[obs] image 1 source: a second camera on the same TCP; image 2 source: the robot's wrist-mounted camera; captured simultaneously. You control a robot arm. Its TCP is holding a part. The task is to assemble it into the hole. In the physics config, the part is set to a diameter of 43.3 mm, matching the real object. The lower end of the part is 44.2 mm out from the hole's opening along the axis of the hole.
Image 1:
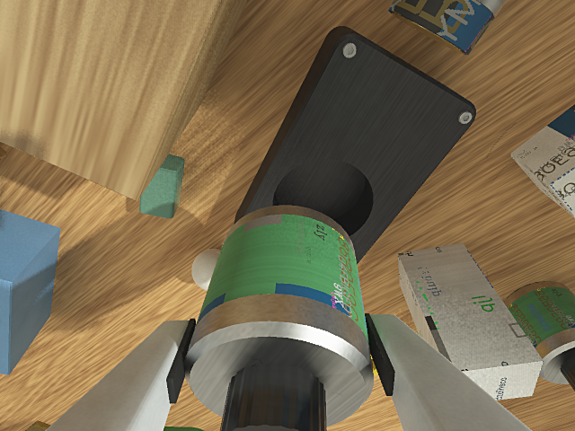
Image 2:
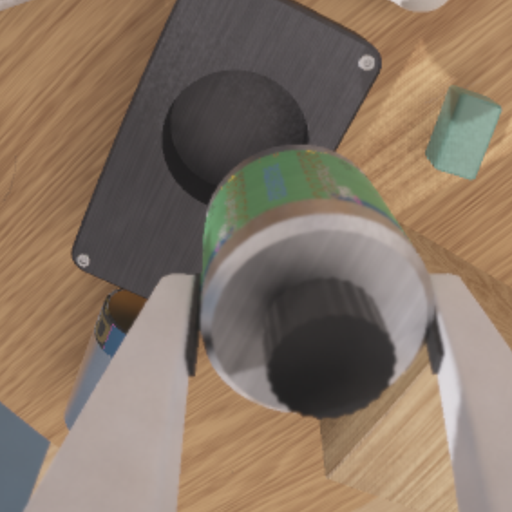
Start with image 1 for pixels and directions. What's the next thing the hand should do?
Swing the part's tail end 4° right, pivoting on its leading end. Shift the part 15 mm right and 10 mm farther from the camera. Then guide it straight in.
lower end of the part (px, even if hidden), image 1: [288, 256]
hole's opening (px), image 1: [322, 205]
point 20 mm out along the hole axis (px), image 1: [327, 231]
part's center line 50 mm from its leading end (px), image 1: [275, 413]
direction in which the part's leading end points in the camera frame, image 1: [0.06, -0.57, 0.82]
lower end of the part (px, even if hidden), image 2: [293, 227]
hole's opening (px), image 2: [234, 142]
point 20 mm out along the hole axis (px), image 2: [231, 164]
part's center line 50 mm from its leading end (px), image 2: [326, 345]
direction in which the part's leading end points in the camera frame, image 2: [-0.09, -0.39, 0.92]
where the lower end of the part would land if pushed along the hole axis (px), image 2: [287, 167]
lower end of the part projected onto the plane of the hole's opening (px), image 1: [286, 189]
